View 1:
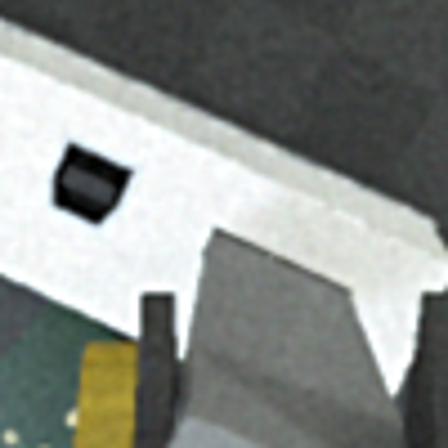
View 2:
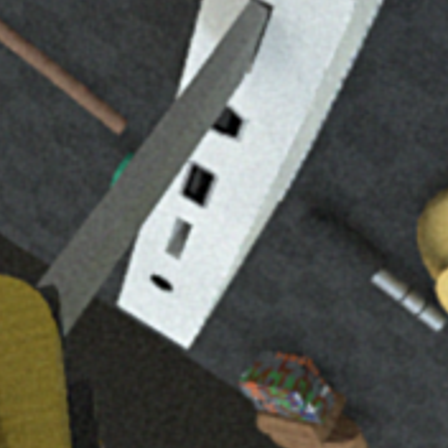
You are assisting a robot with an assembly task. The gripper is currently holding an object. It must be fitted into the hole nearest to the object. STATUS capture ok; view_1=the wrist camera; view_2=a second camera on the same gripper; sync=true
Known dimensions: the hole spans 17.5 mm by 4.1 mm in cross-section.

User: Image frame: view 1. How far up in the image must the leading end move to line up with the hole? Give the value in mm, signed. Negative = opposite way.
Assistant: 0.1
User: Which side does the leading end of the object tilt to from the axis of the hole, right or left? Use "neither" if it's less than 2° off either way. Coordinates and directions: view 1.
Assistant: Left
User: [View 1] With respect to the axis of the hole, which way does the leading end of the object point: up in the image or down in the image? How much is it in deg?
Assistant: Up, 2°
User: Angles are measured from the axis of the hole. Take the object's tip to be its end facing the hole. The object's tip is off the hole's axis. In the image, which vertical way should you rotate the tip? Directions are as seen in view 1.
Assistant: Down
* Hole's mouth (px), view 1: [276, 274]
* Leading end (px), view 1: [276, 276]
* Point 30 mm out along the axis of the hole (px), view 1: [260, 307]
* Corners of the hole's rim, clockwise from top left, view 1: [213, 224], [353, 290], [338, 323], [198, 257]
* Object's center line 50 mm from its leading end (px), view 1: [288, 367]
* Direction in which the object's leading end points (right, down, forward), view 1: [0.01, -0.14, 0.99]
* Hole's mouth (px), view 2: [250, 35]
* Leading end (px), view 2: [247, 41]
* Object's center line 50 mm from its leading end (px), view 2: [91, 258]
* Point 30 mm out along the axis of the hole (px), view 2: [163, 161]
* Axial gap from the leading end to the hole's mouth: 1.5 mm
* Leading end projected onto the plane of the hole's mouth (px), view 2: [250, 35]
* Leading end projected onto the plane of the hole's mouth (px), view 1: [276, 274]
